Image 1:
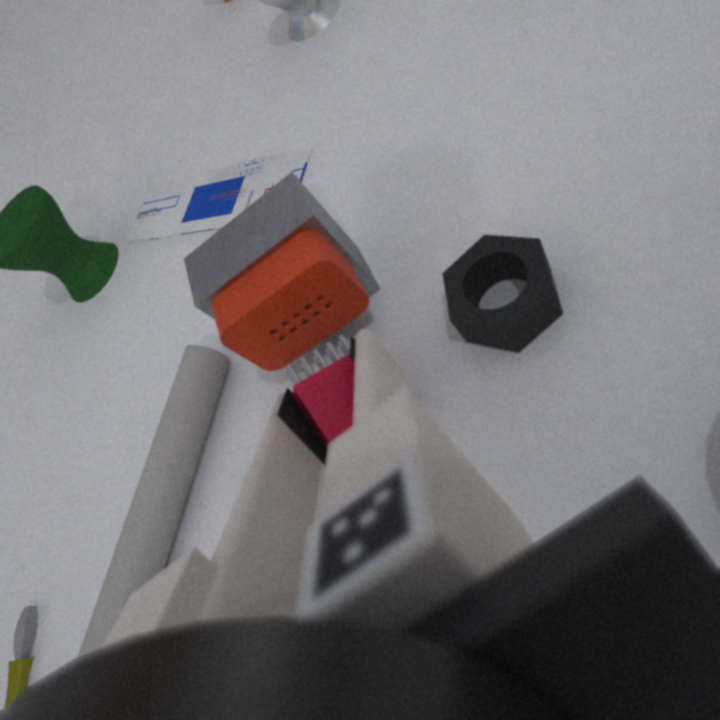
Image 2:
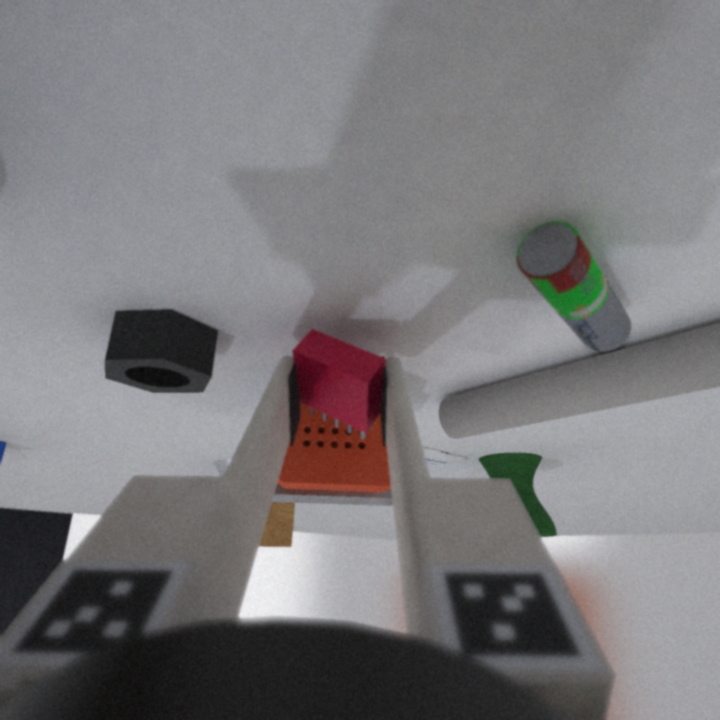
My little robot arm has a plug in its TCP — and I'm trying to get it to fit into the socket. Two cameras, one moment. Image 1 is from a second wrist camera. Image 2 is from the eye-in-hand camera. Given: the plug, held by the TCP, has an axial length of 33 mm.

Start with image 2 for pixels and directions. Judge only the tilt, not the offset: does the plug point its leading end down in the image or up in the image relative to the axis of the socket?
down

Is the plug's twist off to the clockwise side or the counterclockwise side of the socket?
clockwise

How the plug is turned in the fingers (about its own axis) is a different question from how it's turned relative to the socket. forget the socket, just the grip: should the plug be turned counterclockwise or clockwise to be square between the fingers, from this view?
counterclockwise

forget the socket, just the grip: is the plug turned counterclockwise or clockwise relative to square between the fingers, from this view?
clockwise

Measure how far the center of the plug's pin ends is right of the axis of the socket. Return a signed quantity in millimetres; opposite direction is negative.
1

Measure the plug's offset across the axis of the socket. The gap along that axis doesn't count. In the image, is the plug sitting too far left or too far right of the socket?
Right

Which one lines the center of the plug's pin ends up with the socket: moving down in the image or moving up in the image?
down
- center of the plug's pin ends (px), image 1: (314, 353)
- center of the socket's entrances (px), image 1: (301, 319)
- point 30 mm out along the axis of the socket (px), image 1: (328, 386)
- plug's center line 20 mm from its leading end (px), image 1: (347, 402)
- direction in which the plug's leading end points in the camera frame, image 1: [-0.55, -0.79, 0.27]
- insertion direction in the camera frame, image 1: [-0.34, -0.75, 0.57]
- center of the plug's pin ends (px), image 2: (340, 419)
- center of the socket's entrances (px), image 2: (334, 437)
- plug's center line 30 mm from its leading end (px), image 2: (338, 361)
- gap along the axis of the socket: 13 mm
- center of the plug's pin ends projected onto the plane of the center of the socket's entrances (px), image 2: (338, 428)
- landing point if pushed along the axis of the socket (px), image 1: (303, 325)
